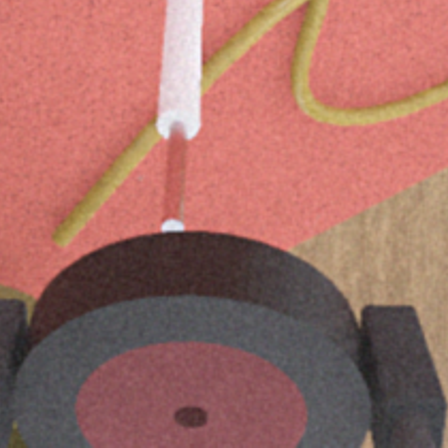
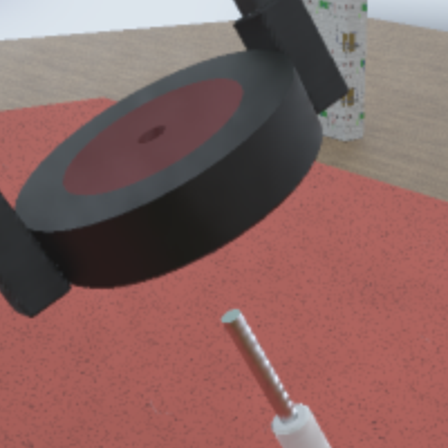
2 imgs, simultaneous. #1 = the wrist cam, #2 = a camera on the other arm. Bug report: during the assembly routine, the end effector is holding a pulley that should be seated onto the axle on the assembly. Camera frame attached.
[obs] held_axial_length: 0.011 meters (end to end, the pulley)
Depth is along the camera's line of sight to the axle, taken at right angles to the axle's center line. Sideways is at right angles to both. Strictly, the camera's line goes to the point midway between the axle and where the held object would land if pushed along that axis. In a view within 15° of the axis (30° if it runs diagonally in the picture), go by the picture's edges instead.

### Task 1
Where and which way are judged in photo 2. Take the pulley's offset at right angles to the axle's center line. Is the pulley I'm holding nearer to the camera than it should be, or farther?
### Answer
It's farther than it should be.
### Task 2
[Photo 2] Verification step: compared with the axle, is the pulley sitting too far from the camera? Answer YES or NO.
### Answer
YES
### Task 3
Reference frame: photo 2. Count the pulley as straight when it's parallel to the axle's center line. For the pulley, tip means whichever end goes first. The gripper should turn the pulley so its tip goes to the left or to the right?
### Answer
So the tip goes to the left.
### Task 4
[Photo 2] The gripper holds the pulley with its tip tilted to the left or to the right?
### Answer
The tip is tilted to the right.
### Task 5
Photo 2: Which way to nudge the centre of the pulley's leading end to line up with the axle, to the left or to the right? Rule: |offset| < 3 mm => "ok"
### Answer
left
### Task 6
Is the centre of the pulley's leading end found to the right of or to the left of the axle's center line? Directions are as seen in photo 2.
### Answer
right
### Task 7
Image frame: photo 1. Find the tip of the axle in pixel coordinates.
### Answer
(172, 227)
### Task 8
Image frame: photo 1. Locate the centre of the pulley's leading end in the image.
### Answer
(194, 344)
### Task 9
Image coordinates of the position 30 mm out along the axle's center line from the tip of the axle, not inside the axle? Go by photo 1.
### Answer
(164, 394)
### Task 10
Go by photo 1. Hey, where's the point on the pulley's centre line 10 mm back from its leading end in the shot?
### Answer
(191, 408)
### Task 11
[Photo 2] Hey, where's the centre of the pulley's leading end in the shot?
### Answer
(188, 195)
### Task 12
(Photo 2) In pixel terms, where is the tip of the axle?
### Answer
(230, 316)
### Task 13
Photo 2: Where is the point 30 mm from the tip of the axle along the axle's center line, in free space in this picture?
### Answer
(144, 167)
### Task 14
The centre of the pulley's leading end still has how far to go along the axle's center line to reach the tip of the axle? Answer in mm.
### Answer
22.2 mm
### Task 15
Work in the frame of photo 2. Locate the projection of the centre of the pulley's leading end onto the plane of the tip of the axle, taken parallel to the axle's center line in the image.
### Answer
(247, 302)
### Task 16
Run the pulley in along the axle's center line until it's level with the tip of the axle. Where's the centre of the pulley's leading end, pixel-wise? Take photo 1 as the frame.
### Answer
(196, 226)
